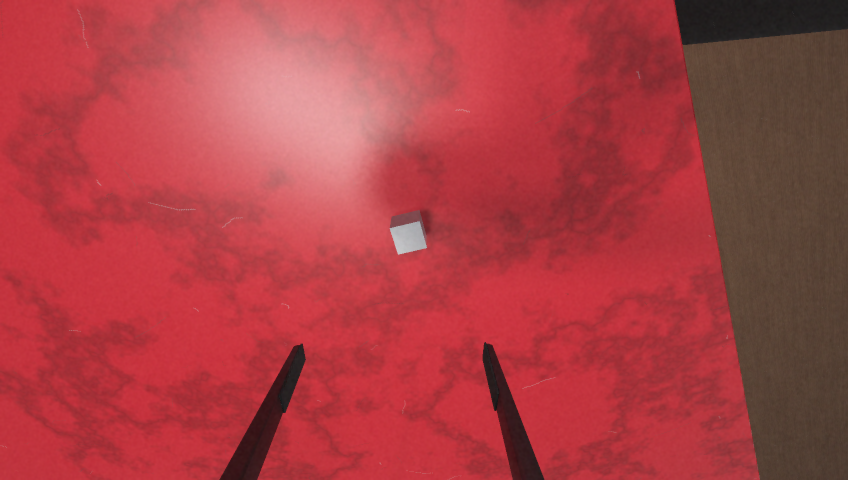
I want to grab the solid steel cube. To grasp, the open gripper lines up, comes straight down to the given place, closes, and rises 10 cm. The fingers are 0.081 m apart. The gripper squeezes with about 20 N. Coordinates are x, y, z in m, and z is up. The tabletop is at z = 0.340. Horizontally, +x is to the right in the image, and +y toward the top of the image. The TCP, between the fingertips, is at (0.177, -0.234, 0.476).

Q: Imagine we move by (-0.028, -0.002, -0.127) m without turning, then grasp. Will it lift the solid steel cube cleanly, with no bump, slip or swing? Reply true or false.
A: false

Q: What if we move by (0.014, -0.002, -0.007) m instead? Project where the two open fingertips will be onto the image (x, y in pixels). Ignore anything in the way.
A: (338, 343) and (508, 342)

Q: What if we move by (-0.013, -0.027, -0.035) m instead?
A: (307, 343) and (447, 342)

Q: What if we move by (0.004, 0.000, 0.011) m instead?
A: (306, 371) and (497, 369)

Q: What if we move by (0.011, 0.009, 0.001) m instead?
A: (325, 336) and (509, 335)

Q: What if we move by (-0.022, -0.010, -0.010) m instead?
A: (267, 352) and (432, 350)

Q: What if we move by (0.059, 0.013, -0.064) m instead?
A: (430, 255) and (562, 255)

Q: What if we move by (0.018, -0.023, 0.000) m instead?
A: (350, 386) and (517, 384)

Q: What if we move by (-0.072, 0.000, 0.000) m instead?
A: (142, 353) and (324, 352)
